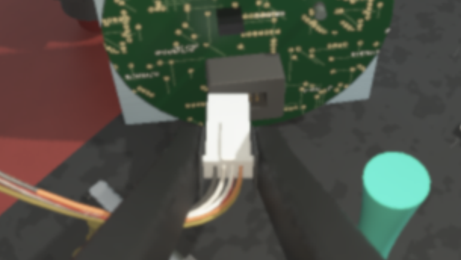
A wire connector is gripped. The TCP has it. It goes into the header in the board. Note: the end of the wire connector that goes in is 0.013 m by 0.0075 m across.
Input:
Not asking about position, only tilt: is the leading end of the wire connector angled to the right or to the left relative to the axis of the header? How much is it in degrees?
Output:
right, 6°

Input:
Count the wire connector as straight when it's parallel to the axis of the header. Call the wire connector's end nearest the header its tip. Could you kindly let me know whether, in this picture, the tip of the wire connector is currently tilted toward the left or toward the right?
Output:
The tip is tilted toward the right.

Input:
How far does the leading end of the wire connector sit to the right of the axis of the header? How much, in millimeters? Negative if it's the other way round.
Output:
-6

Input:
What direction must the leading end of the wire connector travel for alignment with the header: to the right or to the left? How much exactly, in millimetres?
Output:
right, 6 mm

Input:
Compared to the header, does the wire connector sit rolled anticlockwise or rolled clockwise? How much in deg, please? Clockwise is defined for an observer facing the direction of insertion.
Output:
clockwise, 2°

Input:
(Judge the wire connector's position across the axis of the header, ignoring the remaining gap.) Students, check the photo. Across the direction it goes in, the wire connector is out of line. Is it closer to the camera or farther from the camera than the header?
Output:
Closer

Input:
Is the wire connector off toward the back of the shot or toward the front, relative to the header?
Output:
Toward the front
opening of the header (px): x=247, y=101
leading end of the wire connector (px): x=228, y=101
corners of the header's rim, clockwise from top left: x=227, y=95, x=266, y=91, x=266, y=107, x=228, y=111
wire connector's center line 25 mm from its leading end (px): x=228, y=160
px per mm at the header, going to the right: 2.9
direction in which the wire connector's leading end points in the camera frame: [0.00, -0.64, 0.76]
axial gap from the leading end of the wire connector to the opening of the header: 1 mm
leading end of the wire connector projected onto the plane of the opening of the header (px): x=227, y=100
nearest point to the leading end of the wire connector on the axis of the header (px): x=247, y=103
